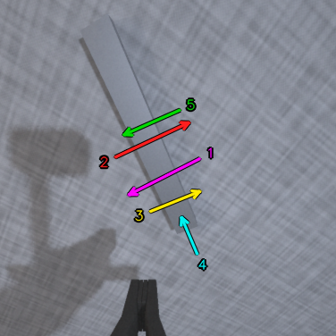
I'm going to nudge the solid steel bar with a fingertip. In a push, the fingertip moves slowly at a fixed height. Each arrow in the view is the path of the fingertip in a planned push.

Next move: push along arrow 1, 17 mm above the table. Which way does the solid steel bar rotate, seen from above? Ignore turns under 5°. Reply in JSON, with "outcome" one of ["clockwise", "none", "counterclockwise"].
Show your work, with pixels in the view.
The push goes from [199, 158] to [129, 194].
In the view, it goes mostly left.
The center of mass is at [149, 143].
The push's line passes below the center of mass.
Pushing left, below the center of mass, turns it clockwise.
Answer: {"outcome": "clockwise"}
